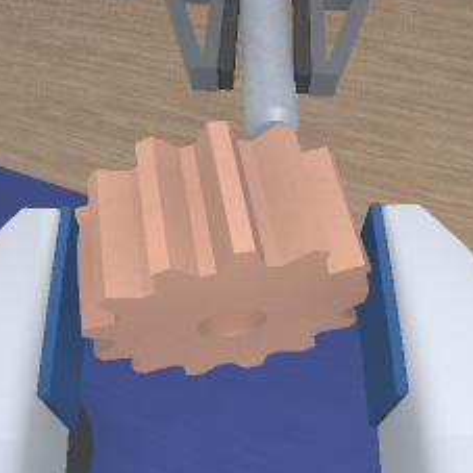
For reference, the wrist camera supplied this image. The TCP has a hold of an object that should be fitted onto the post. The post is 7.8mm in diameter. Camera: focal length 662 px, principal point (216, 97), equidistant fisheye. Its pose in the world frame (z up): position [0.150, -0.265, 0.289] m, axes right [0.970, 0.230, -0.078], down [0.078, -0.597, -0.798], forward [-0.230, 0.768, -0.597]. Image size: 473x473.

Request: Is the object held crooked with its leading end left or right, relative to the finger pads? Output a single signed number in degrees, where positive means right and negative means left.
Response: -9.1
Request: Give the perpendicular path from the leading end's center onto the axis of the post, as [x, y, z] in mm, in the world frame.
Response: [8.5, 2.3, -1.6]
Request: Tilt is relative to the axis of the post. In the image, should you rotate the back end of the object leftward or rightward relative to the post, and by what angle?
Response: Leftward, 9.1°
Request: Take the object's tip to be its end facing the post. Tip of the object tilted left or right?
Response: Left
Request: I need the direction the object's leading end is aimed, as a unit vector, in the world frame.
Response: [-0.37, 0.91, 0.20]
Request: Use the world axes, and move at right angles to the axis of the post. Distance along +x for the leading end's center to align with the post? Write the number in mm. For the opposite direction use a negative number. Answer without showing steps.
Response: 8.5
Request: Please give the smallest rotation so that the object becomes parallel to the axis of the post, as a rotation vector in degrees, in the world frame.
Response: [0, 2, -9]
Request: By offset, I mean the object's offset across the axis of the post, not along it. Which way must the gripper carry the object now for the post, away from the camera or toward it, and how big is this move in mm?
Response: Away from the camera, 1.4 mm.
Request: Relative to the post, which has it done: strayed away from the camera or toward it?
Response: toward
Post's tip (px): (272, 132)
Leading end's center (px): (210, 208)
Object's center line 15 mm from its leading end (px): (230, 314)
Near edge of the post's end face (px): (273, 120)
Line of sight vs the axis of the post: 51.8 deg
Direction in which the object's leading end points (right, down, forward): [-0.16, -0.73, 0.66]
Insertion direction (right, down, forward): [0.00, -0.75, 0.66]
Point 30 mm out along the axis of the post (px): (286, 332)
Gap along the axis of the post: 13.3 mm
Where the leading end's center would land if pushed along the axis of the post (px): (210, 128)
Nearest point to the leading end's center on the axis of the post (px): (278, 212)
